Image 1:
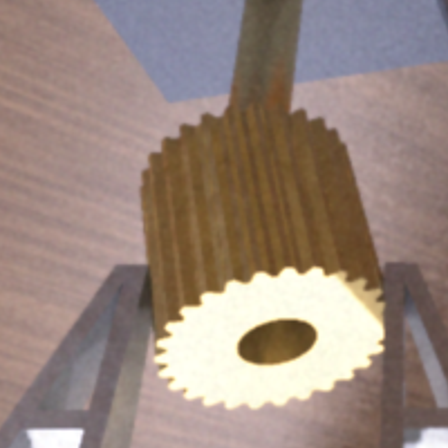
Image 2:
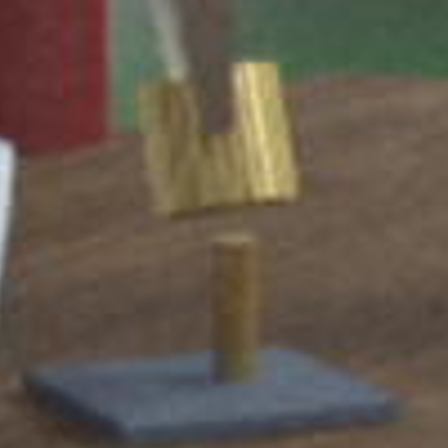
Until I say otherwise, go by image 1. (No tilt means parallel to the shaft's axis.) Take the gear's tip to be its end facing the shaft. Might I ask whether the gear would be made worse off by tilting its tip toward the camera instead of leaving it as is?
No
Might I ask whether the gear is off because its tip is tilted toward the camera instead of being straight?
No
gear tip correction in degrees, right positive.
14
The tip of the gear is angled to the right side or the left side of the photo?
It is angled to the left side.
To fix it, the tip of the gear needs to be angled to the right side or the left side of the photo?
It needs to be angled to the right side.
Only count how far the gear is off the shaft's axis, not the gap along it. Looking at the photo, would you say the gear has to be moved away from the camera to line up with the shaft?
Yes
